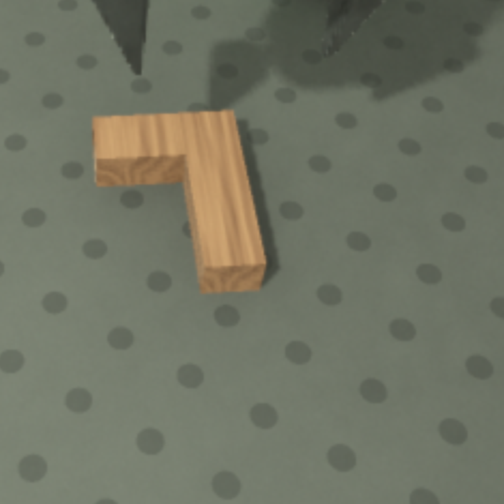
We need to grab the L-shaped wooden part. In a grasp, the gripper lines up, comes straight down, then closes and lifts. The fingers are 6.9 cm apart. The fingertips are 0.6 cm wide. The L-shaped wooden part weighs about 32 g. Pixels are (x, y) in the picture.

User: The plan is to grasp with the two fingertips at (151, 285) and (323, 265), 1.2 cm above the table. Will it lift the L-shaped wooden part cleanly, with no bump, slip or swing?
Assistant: Yes.
